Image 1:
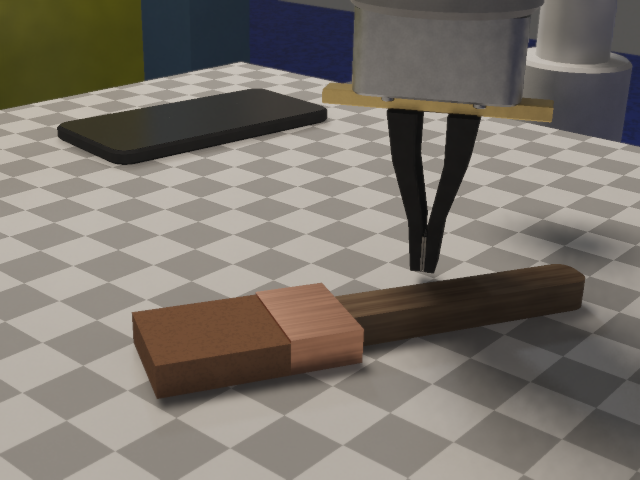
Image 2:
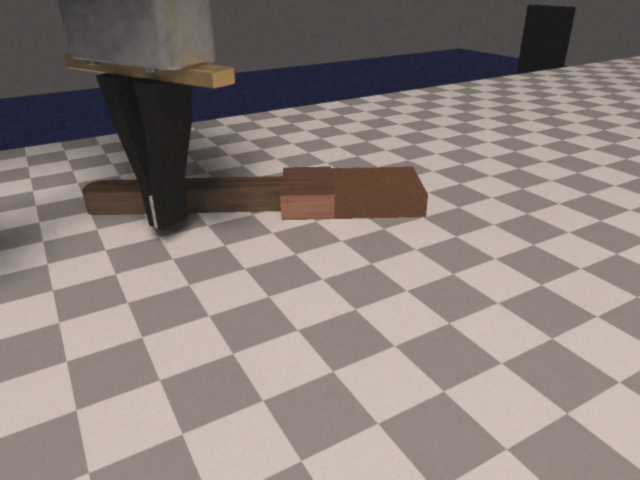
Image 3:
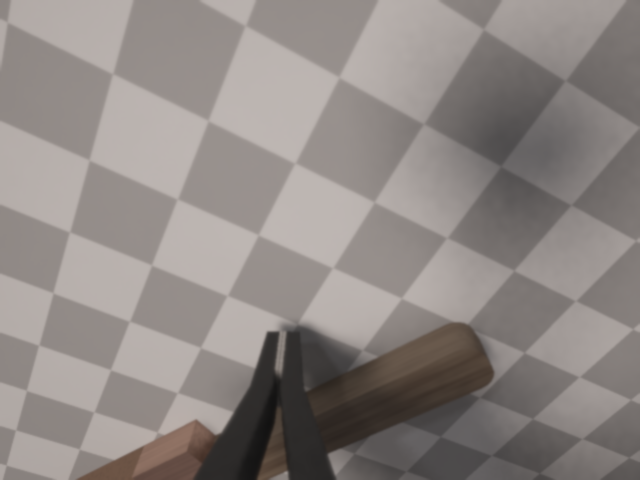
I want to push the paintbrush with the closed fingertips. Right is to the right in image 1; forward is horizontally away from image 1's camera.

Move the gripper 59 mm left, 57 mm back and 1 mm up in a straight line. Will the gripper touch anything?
Yes.
